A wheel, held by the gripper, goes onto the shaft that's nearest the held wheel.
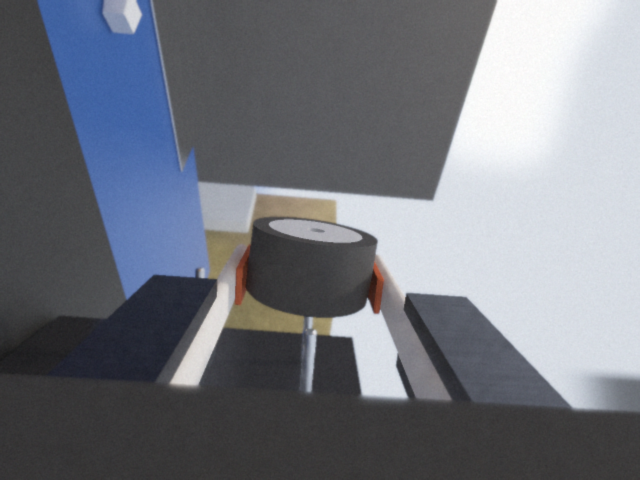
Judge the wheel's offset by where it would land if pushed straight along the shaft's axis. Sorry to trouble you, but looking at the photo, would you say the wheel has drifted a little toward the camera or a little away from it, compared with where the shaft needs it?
toward
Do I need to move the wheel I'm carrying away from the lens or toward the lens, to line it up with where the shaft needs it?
I need to move it away from the lens.
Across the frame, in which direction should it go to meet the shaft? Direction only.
right
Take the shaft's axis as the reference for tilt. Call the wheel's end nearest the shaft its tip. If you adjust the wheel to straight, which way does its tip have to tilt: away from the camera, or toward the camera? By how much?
Away from the camera, 3.8 degrees
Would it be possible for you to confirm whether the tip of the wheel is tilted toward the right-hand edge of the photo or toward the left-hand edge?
It is tilted toward the left-hand edge.
